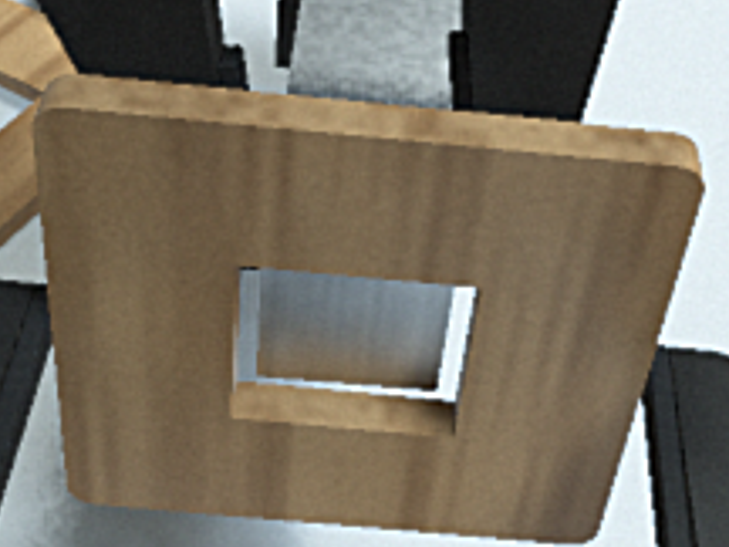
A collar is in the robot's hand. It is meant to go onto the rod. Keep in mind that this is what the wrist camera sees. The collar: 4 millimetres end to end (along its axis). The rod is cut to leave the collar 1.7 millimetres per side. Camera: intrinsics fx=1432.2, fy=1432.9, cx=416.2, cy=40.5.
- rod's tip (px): (353, 325)
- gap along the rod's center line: 0.4 mm
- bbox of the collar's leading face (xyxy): [42, 68, 705, 510]
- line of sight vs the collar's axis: 50°

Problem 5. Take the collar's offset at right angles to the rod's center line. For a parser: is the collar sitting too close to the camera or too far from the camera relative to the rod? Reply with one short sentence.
It is too close to the camera.
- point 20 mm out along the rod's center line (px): (336, 518)
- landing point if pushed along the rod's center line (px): (354, 315)
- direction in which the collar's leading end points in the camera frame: [0.04, -0.62, 0.78]
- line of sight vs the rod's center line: 50°
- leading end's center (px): (353, 318)
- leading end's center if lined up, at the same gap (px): (352, 328)
